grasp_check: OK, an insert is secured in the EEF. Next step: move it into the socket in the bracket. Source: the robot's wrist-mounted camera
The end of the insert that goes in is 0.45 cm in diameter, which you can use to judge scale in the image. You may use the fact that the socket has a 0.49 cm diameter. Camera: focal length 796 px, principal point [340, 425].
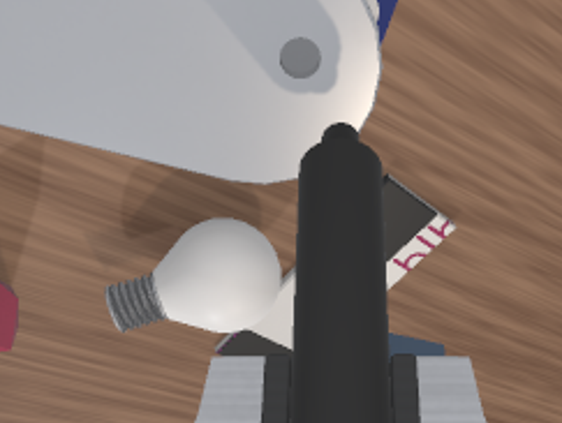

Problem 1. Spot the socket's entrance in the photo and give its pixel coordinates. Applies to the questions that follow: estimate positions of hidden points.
[300, 58]

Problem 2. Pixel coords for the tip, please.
[340, 137]

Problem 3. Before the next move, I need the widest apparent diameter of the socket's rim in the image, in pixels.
42

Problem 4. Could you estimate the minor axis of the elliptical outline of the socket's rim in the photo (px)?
41

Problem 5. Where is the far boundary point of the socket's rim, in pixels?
[303, 78]

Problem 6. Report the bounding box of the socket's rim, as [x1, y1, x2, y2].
[279, 37, 321, 78]

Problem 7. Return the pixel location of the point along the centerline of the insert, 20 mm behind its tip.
[340, 265]

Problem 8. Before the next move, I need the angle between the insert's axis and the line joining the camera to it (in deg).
40

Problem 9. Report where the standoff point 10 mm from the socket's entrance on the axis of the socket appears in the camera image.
[304, 101]

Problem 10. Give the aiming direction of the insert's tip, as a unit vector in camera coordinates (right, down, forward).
[0.00, -0.86, 0.50]

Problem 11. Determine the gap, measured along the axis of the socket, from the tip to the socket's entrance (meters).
0.006

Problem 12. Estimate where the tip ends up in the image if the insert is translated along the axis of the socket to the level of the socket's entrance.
[336, 110]

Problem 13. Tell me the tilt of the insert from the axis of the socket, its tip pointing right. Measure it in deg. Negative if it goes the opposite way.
+6

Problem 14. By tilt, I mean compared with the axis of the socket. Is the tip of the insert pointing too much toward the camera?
Yes

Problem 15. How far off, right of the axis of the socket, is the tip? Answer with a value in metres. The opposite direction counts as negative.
+0.004

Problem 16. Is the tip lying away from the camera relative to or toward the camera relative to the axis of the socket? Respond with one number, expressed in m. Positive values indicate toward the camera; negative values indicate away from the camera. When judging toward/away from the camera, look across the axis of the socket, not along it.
-0.007

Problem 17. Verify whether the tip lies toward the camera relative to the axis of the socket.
no
